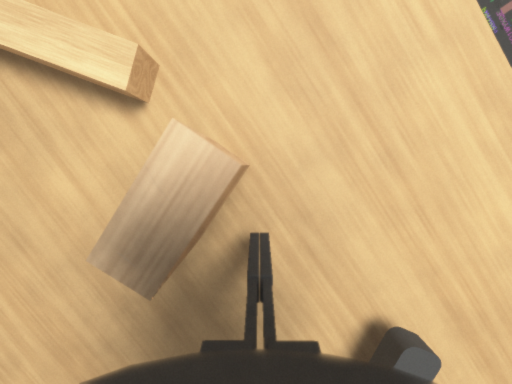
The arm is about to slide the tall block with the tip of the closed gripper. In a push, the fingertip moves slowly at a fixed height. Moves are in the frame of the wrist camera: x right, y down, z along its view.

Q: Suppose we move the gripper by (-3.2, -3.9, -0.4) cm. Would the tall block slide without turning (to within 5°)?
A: No.

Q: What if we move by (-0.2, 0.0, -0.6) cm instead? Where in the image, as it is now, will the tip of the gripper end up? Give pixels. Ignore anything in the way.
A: (255, 245)

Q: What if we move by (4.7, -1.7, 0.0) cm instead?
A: (344, 212)
